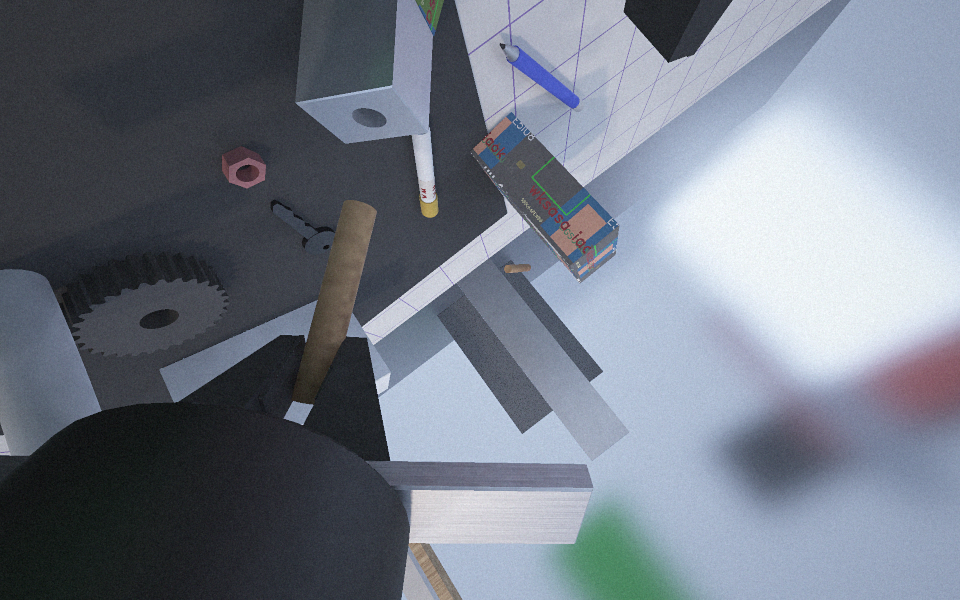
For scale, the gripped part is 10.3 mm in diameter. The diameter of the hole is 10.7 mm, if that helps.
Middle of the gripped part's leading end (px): (360, 207)
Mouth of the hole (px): (369, 118)
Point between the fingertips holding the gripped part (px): (327, 351)
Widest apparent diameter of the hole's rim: 36 px
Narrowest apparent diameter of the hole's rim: 18 px
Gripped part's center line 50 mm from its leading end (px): (319, 366)
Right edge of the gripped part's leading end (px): (376, 212)
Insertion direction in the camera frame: [0.03, -0.99, 0.10]
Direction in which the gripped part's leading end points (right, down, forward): [0.17, -0.97, 0.19]
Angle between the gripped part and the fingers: 49°
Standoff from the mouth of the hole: 28.5 mm
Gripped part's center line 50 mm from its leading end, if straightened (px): (349, 368)
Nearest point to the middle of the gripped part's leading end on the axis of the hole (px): (363, 205)
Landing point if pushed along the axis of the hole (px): (365, 122)
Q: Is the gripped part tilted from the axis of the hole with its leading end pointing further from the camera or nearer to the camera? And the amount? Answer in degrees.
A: Further, 2°
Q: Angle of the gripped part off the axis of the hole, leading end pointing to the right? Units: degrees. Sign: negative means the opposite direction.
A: 10
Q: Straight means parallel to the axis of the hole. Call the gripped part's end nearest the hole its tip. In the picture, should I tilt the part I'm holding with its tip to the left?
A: Yes
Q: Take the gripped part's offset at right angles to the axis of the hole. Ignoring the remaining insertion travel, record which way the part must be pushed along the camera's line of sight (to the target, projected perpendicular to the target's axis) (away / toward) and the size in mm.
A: Toward, 2.7 mm
